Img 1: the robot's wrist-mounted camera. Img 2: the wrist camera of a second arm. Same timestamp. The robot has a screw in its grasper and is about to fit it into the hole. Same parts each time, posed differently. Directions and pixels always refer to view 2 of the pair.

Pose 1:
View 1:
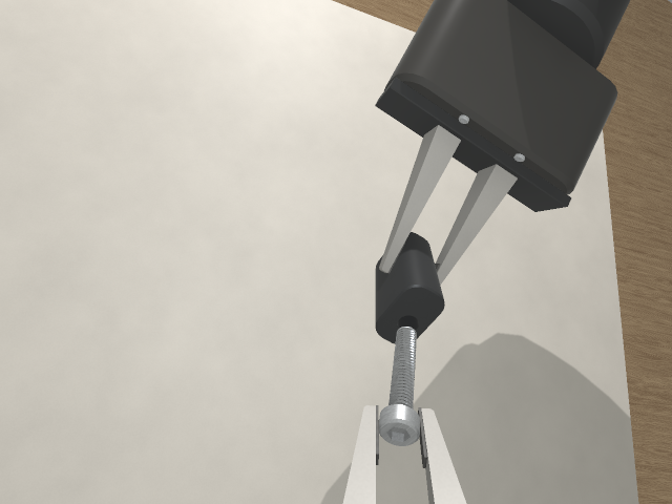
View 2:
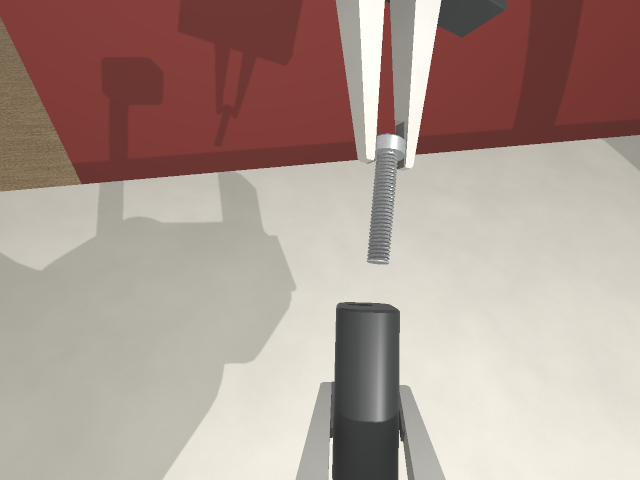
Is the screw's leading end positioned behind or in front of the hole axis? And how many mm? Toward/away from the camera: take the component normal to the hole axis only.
In front, 4.3 mm
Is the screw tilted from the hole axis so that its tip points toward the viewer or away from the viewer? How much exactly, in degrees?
Toward, 6°
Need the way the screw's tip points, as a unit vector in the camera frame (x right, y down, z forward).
[-0.11, 0.98, -0.18]

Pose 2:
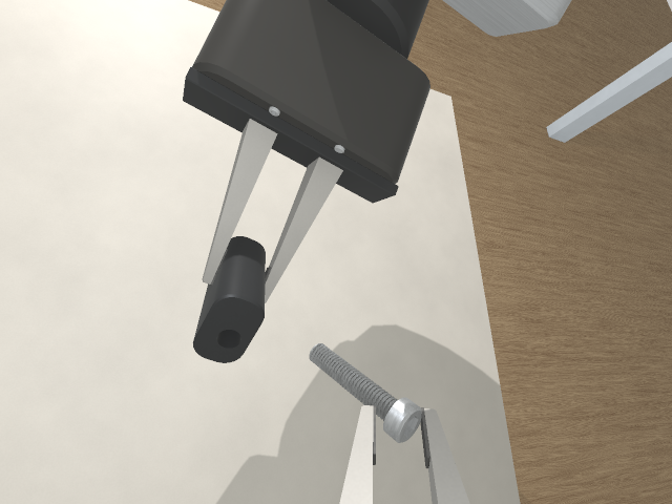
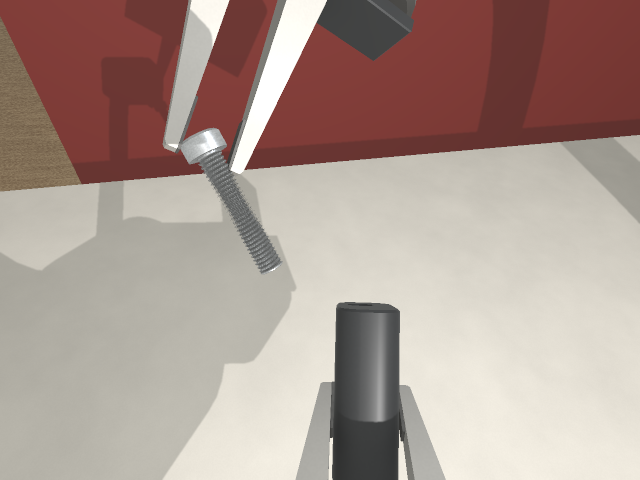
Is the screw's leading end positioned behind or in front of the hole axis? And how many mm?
In front, 14.7 mm
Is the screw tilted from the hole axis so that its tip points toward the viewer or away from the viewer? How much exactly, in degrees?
Away, 18°
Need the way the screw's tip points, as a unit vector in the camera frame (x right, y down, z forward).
[0.45, 0.87, 0.19]

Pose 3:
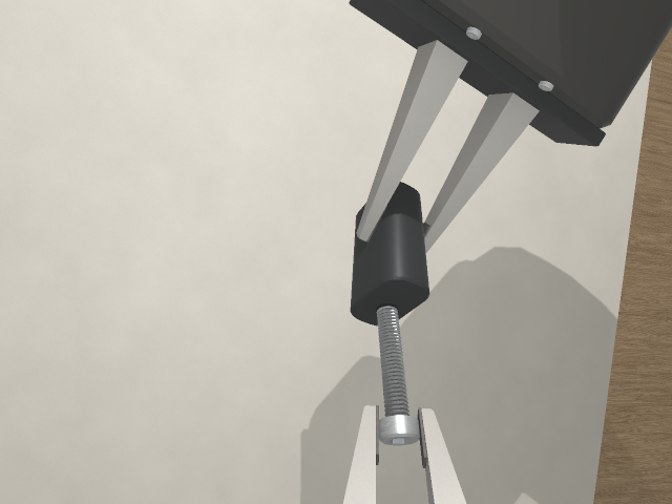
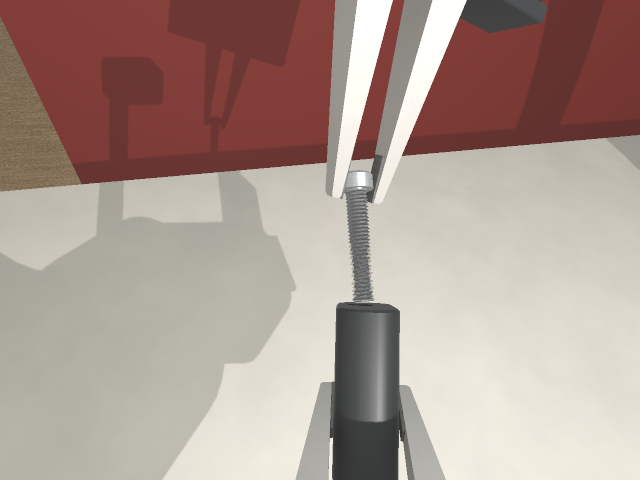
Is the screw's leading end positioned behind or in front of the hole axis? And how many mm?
In front, 1.3 mm
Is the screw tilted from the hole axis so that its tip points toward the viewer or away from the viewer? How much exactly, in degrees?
Away, 1°
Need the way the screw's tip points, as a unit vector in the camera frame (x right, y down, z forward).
[0.06, 0.99, -0.09]

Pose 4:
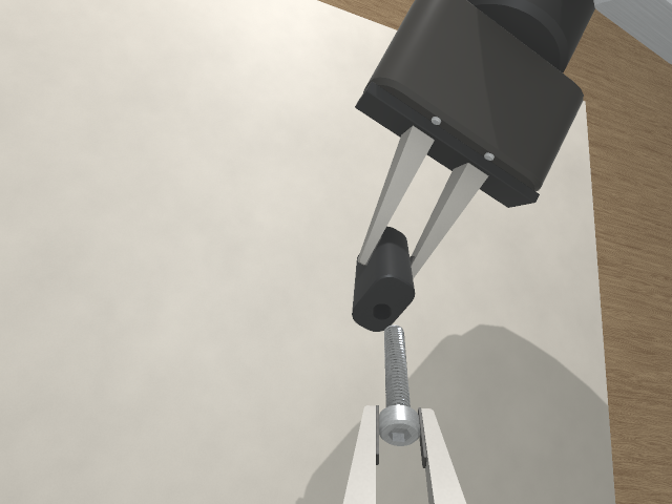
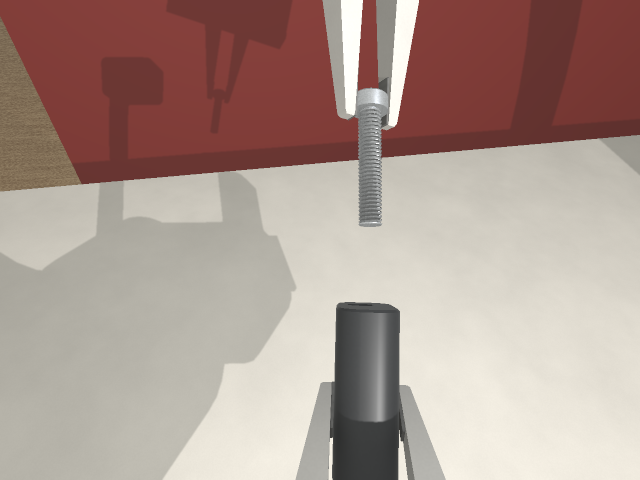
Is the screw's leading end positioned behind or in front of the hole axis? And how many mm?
In front, 10.9 mm
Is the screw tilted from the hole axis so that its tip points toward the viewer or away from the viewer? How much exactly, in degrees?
Toward, 2°
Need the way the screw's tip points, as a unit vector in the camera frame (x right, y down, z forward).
[-0.01, 0.99, -0.13]
